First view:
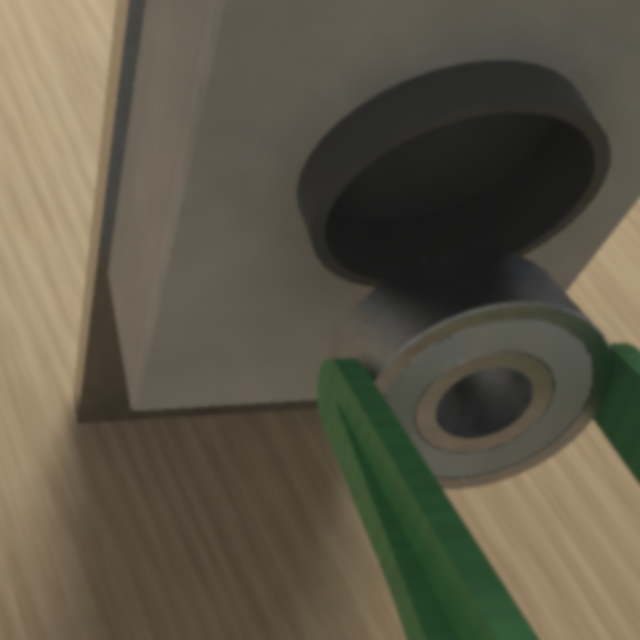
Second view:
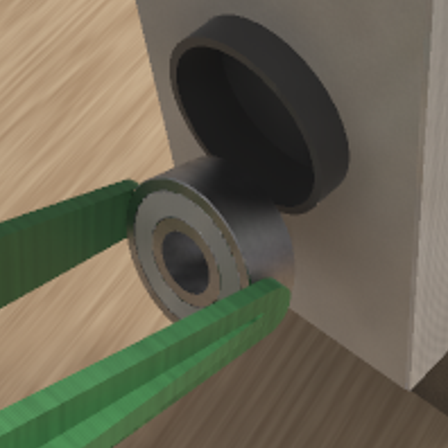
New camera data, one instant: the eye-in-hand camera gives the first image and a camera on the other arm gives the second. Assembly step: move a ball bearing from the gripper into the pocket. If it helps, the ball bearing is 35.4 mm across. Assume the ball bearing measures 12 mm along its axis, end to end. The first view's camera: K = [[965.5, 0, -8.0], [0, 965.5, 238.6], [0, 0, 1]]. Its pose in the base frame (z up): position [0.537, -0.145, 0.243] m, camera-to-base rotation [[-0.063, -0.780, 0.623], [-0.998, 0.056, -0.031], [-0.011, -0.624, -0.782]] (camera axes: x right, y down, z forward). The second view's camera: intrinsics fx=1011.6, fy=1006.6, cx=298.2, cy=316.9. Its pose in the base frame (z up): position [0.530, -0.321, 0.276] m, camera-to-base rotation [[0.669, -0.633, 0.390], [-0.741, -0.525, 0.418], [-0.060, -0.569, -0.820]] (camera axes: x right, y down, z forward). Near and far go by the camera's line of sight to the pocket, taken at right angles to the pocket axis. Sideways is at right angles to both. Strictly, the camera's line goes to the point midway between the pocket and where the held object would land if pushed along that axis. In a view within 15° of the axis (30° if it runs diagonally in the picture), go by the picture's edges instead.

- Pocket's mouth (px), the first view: [455, 205]
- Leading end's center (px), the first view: [445, 347]
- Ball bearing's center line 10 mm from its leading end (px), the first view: [476, 392]
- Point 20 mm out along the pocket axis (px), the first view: [512, 325]
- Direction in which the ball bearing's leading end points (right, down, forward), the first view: [-0.05, -0.55, 0.83]
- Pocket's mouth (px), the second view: [243, 130]
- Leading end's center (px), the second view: [229, 239]
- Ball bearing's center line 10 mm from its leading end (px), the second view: [193, 258]
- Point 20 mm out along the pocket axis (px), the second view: [167, 191]
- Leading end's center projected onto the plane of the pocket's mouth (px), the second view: [263, 210]
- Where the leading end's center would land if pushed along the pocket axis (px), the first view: [422, 293]

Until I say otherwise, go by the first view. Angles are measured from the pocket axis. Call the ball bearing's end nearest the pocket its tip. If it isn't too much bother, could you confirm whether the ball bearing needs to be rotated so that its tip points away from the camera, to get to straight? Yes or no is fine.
No

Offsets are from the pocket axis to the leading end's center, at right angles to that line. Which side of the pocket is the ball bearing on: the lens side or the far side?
the far side

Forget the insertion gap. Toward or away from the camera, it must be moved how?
Toward the camera

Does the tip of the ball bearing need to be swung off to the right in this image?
Yes.
